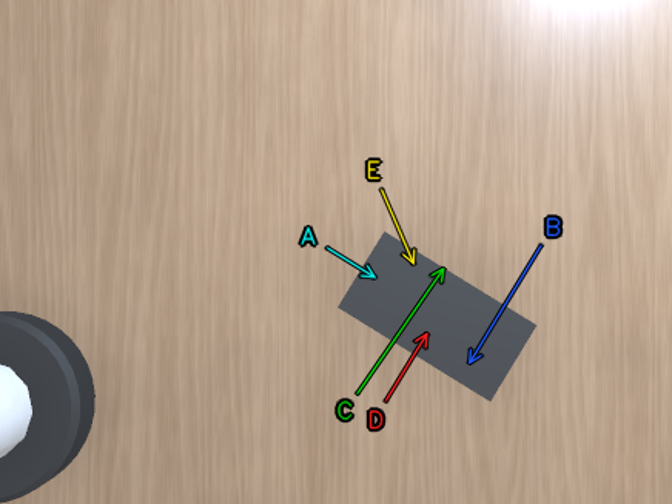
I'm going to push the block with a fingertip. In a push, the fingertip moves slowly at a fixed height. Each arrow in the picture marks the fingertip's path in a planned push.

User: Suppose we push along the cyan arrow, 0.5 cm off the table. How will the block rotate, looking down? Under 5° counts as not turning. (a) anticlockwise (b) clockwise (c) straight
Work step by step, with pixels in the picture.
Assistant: The push goes from (327, 247) to (374, 277).
In the picture, it goes mostly right.
The center of mass is at (434, 313).
The push's line passes through the center of mass.
Pushing right, through the center of mass, slides it with almost no turn.
Answer: c
